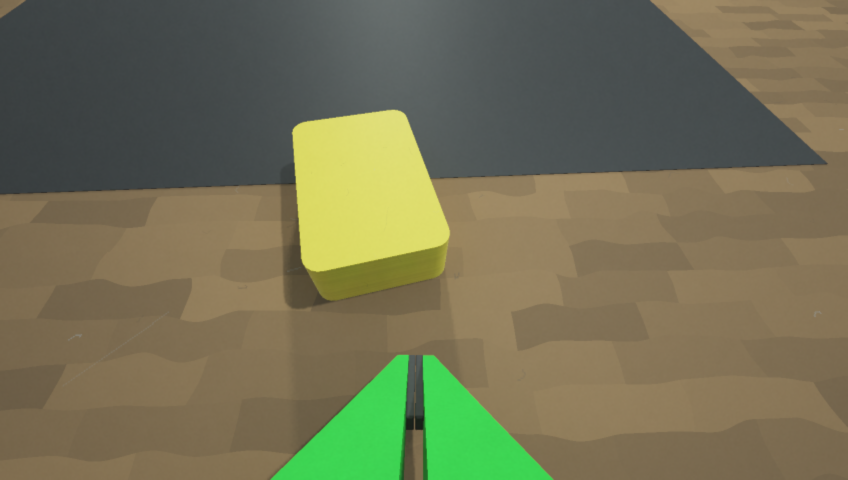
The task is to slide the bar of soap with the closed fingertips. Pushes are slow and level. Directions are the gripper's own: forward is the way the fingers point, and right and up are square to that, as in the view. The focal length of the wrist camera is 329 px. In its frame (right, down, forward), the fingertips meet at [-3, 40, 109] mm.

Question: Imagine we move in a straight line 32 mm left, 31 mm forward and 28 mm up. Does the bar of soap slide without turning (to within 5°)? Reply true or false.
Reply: false

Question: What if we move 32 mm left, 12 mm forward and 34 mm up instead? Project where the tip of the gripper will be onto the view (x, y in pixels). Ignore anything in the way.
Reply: [322, 249]

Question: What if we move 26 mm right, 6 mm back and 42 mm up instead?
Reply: [510, 242]

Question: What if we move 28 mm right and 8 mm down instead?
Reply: [497, 382]
